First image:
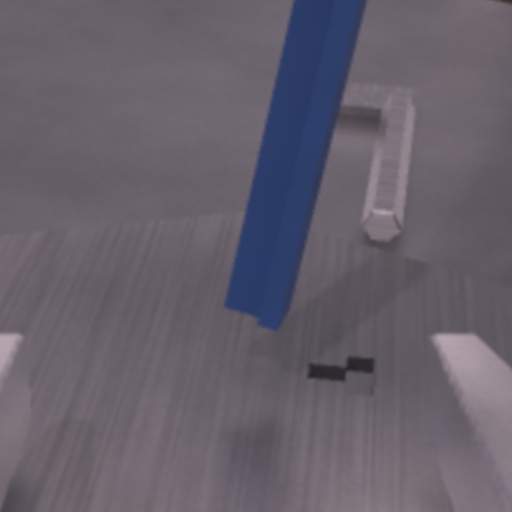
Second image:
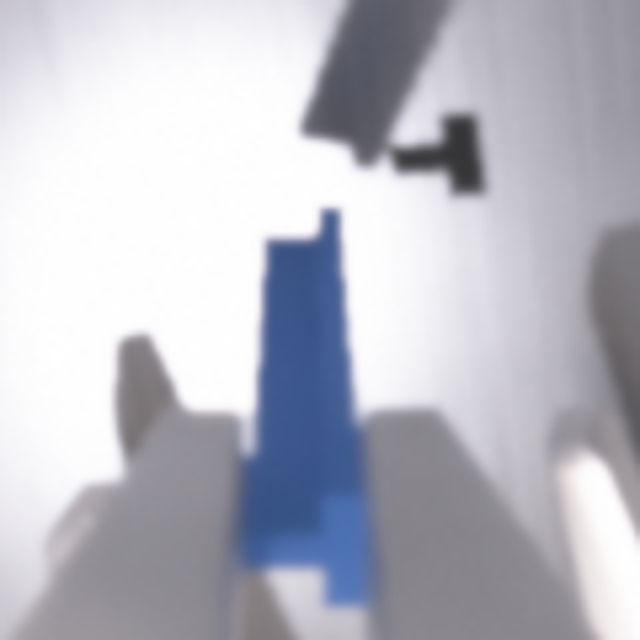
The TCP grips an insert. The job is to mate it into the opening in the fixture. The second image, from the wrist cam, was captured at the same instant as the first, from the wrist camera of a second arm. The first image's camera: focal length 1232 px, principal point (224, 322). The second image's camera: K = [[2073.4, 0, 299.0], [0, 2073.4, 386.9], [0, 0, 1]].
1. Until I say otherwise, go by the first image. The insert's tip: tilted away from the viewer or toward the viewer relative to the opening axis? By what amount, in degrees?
toward, 11 deg

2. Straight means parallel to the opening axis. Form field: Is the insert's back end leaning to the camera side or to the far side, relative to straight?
The back end leans 11° to the far side.

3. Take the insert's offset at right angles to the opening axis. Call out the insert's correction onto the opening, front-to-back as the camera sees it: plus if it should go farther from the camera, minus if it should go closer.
+2 mm

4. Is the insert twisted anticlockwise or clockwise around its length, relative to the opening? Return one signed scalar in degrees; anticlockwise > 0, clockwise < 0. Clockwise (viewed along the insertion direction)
-9

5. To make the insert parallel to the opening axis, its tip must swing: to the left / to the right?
right
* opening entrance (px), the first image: (341, 373)
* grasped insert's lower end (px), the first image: (254, 312)
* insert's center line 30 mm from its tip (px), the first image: (313, 67)
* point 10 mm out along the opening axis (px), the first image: (348, 306)
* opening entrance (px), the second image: (436, 157)
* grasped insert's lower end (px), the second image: (302, 244)
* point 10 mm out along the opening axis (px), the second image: (428, 212)
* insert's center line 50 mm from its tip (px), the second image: (303, 485)
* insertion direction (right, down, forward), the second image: [0.12, -0.54, 0.83]
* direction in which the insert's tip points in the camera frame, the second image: [0.00, -0.36, 0.93]
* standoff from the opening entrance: 9 mm
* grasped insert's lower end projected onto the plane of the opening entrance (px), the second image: (315, 193)
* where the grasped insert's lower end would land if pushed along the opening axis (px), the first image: (250, 376)

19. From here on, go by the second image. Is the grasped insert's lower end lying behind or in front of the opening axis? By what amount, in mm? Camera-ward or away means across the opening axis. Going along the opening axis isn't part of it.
behind, 6 mm
